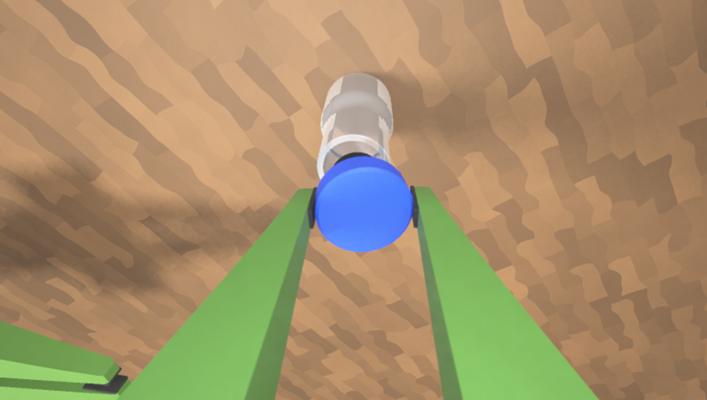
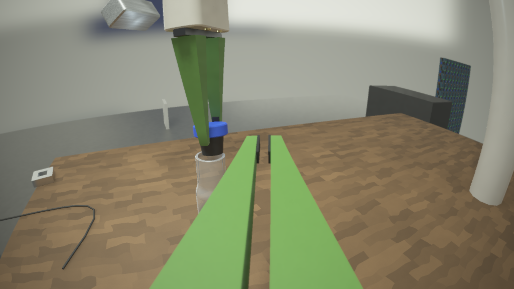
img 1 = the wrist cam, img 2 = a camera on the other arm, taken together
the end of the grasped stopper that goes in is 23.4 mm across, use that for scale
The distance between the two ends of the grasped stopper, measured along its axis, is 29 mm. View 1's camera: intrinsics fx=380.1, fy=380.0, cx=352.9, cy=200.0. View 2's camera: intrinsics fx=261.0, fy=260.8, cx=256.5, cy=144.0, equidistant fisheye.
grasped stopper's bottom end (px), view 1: (356, 176)
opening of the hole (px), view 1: (353, 168)
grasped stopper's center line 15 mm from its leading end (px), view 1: (360, 194)
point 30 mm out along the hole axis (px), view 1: (349, 214)
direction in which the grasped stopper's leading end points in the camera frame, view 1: [-0.10, -0.49, 0.87]
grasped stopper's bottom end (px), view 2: (212, 153)
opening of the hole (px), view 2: (210, 155)
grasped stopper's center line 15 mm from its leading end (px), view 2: (211, 138)
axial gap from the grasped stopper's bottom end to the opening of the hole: 1.8 mm
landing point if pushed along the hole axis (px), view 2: (212, 155)
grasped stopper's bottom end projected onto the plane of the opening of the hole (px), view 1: (356, 173)
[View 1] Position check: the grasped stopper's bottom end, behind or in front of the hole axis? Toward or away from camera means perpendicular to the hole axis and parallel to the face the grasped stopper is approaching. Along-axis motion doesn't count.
behind
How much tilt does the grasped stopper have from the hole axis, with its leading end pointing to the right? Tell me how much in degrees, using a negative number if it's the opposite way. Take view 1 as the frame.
-7
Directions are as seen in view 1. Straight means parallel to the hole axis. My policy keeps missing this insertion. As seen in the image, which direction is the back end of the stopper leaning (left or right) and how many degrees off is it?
Right, 7 degrees
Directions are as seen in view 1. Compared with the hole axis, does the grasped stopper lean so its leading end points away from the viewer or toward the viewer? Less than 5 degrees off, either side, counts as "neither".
away
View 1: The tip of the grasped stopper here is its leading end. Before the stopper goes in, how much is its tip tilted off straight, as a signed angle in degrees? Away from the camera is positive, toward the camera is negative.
+6°
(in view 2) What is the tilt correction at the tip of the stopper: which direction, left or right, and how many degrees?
Left, 2°
